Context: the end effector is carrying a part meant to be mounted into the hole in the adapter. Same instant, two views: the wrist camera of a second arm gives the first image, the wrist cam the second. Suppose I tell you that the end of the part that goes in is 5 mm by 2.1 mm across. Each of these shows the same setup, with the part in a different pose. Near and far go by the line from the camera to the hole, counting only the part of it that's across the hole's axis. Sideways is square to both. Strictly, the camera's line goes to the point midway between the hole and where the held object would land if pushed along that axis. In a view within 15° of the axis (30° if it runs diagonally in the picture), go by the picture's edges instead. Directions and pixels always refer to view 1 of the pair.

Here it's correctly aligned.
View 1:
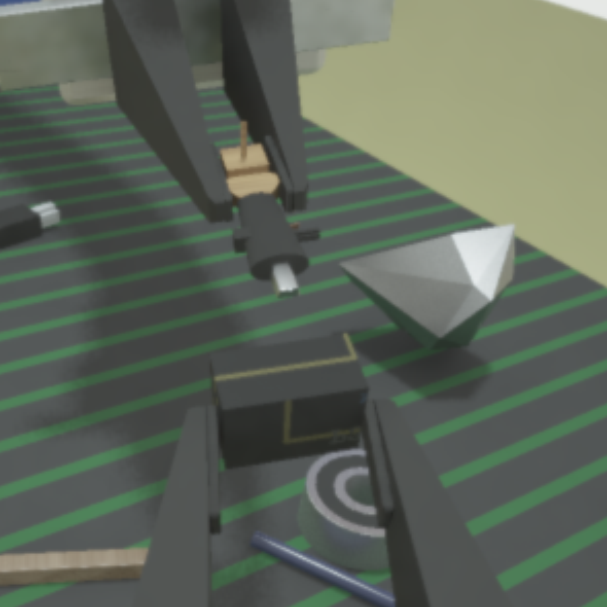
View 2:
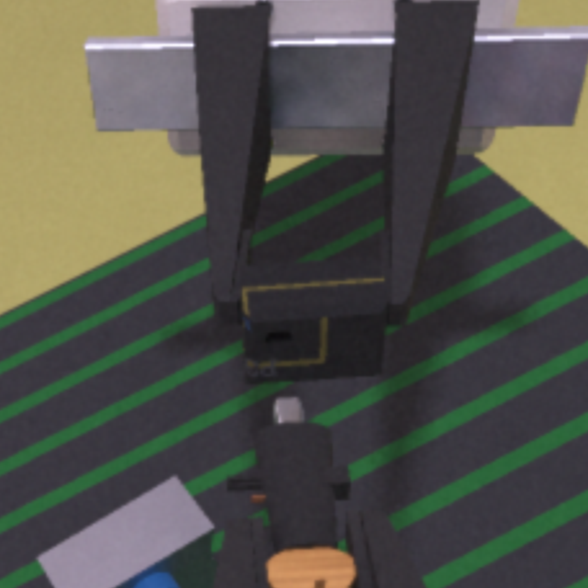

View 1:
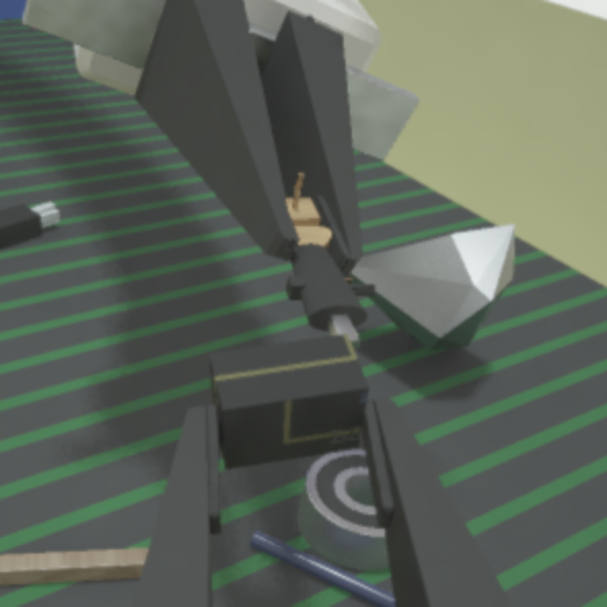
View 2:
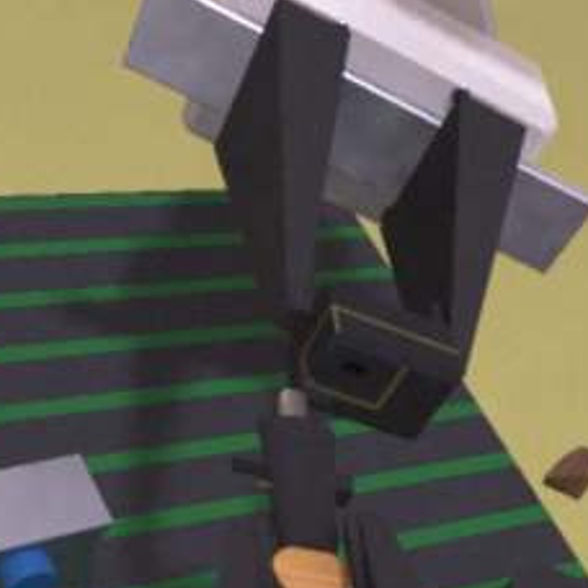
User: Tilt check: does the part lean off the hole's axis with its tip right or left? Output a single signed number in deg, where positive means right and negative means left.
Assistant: +1

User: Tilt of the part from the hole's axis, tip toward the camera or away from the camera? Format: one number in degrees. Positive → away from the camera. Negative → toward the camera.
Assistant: -3

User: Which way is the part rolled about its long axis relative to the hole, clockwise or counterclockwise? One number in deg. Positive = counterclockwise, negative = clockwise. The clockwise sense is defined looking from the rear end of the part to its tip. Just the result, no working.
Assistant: +8

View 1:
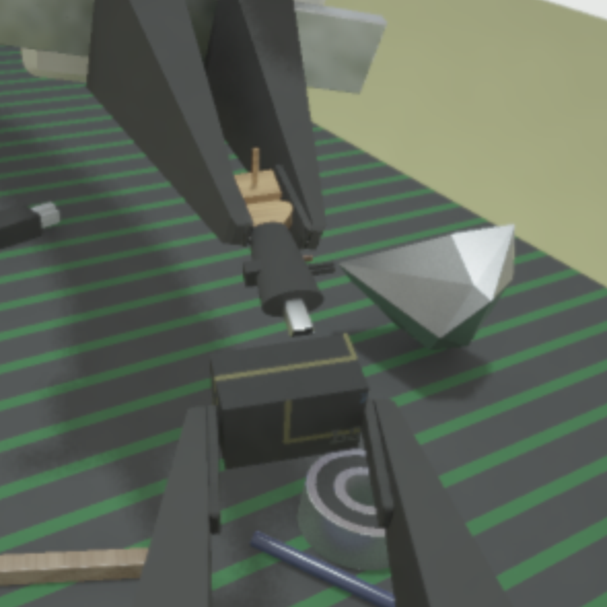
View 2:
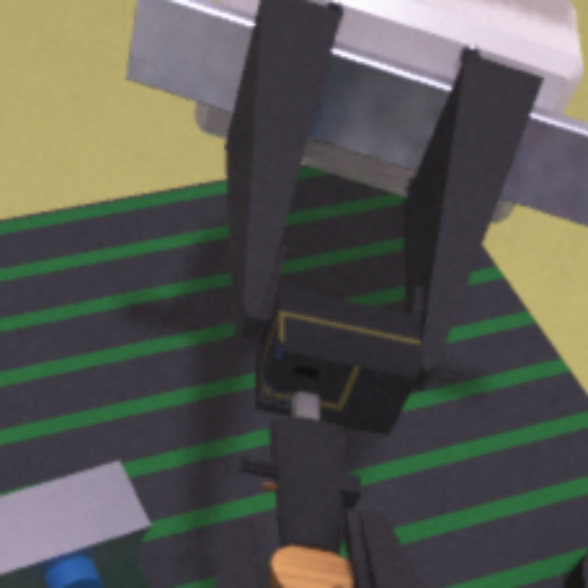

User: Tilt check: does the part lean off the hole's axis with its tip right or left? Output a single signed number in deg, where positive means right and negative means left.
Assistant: 0

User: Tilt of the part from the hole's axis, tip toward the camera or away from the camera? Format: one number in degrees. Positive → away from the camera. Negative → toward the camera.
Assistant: 0

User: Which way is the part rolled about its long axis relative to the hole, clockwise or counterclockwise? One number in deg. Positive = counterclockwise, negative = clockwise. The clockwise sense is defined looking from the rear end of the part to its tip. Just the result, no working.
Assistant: 0

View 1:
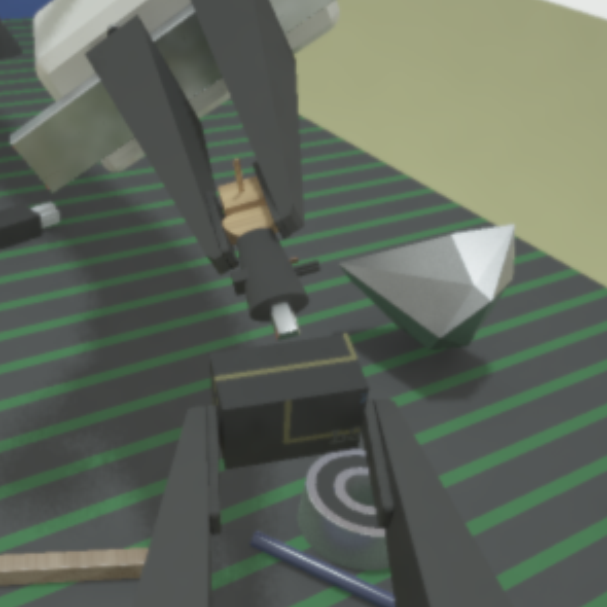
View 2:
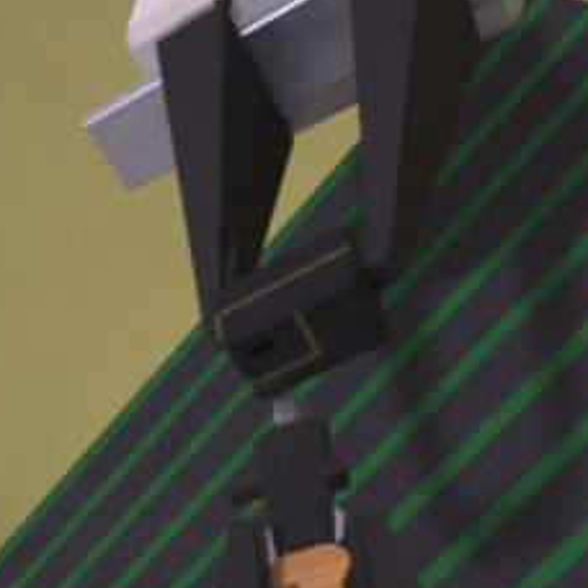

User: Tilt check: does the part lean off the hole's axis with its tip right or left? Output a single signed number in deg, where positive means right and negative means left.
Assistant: 0

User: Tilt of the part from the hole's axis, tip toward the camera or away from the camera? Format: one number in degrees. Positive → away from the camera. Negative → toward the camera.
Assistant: 0

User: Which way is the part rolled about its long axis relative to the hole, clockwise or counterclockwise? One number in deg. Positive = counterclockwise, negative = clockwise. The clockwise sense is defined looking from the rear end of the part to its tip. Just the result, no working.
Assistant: -9

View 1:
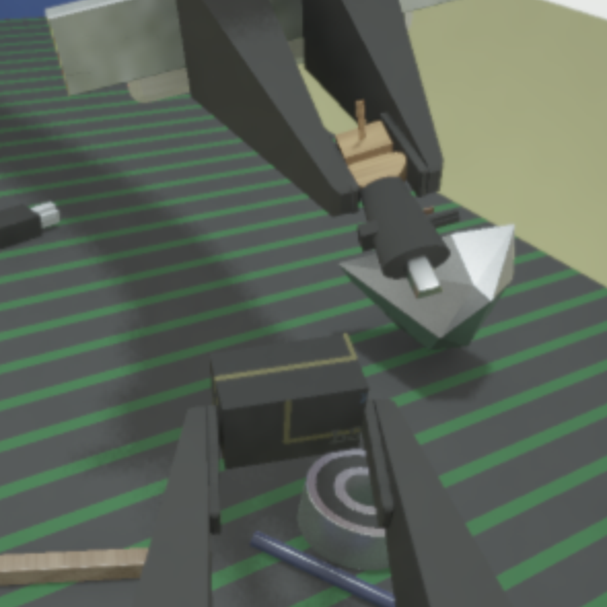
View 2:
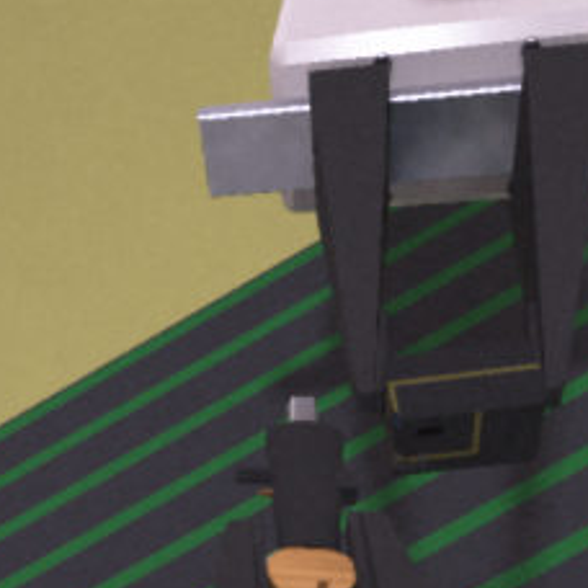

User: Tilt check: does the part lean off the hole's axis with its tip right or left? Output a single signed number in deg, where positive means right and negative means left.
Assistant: -2

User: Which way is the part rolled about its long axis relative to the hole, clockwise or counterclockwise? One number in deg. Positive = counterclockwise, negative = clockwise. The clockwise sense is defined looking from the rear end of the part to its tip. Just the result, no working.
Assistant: -11

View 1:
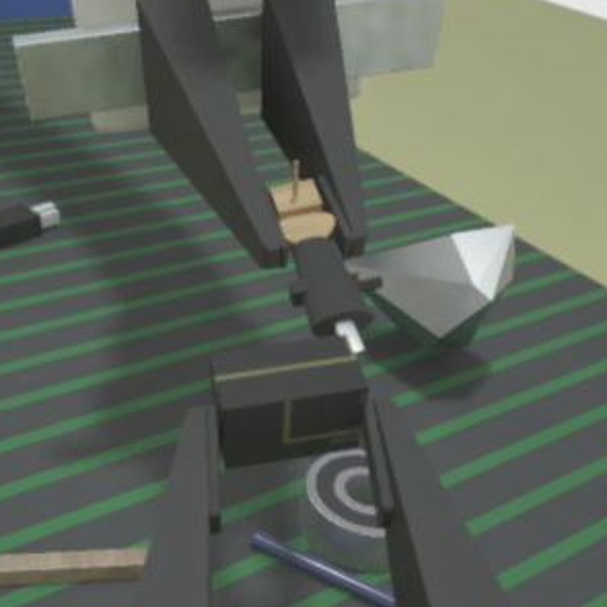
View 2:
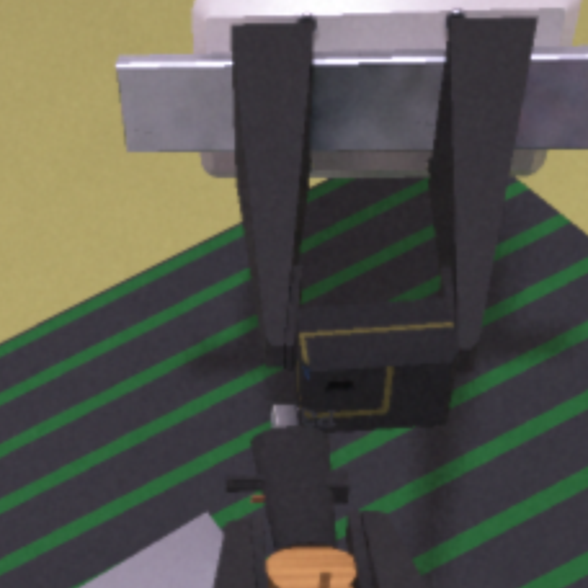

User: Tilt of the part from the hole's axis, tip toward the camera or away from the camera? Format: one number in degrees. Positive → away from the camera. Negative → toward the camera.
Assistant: +3

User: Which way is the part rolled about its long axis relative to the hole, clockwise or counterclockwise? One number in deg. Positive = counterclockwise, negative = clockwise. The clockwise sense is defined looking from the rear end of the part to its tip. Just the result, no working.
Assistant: -3
